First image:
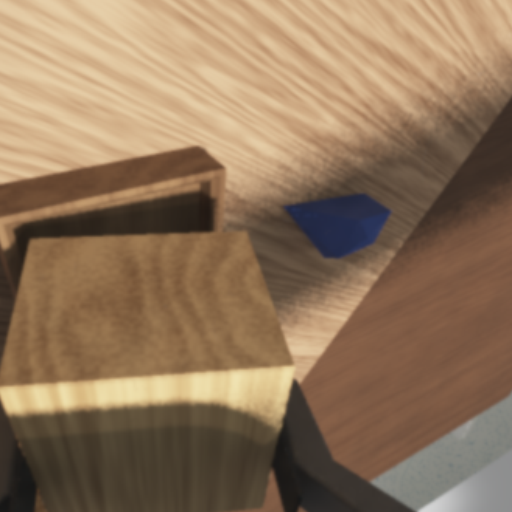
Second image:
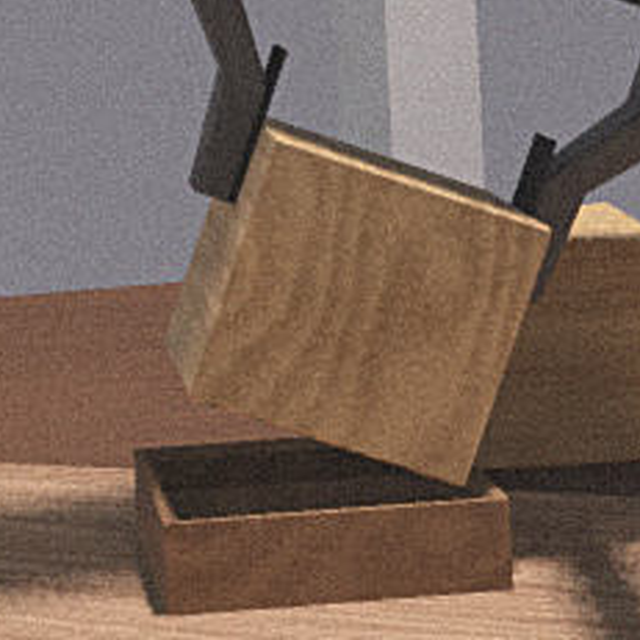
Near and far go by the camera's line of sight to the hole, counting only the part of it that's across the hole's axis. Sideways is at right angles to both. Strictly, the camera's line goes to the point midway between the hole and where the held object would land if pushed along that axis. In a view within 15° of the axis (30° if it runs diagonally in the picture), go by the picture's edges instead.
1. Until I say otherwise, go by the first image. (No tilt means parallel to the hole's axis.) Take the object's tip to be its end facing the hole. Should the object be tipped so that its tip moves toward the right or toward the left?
Its tip should move toward the left.
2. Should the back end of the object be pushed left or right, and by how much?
Right, 19°
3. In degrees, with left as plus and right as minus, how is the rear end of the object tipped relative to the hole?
+19°
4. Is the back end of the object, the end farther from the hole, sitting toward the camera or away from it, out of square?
Toward the camera
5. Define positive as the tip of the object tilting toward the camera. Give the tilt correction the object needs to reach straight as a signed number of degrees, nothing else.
10
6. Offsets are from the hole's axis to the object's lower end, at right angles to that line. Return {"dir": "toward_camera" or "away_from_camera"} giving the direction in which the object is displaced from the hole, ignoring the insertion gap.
{"dir": "away_from_camera"}
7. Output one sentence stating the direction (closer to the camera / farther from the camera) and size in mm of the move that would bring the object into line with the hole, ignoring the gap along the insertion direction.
Move it 1.7 mm closer to the camera.
